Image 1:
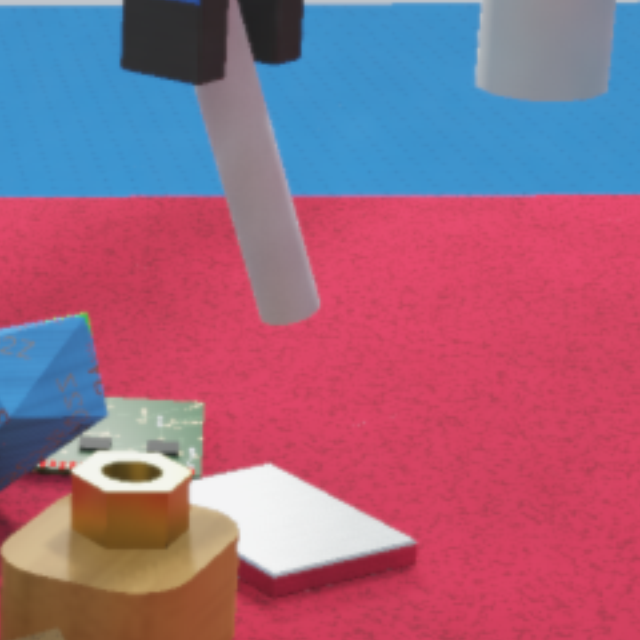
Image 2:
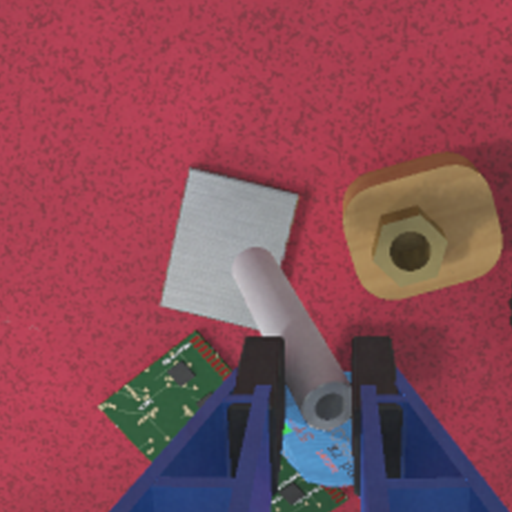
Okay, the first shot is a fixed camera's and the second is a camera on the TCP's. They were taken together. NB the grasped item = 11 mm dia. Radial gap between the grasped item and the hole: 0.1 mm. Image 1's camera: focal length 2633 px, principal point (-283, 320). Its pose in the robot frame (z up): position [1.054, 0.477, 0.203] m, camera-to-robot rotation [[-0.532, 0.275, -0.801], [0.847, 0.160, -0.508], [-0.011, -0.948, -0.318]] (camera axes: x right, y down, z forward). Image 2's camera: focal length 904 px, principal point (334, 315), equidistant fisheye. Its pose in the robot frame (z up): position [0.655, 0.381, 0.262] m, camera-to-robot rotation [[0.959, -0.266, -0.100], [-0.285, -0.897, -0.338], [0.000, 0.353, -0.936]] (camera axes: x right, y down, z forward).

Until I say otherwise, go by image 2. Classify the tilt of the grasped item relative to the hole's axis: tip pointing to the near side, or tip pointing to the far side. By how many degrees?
Near side, 8°
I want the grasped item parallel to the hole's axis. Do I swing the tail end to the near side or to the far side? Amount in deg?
Near side, 8°
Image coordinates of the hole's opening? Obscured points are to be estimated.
(410, 251)
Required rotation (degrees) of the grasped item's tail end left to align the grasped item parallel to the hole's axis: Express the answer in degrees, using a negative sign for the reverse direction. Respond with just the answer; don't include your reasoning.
18
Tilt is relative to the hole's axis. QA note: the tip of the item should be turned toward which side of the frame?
Right
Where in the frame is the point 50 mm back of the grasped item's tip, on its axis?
(311, 372)
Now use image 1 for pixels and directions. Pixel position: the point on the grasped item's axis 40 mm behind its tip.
(234, 113)
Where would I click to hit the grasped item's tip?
(290, 310)
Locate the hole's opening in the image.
(132, 471)
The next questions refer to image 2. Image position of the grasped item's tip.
(253, 267)
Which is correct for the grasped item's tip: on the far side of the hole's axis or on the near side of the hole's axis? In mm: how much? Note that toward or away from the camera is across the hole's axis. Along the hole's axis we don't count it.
Near side, 2.3 mm
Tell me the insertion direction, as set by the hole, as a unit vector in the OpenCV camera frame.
[0.00, -0.35, 0.94]
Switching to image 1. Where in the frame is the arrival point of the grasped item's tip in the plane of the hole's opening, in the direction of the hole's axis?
(283, 419)
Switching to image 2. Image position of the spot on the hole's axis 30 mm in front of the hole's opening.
(420, 287)
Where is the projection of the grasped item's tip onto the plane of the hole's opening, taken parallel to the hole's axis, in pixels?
(260, 243)
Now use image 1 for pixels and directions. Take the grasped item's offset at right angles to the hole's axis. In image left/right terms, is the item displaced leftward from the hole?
No
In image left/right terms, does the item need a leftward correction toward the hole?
Yes
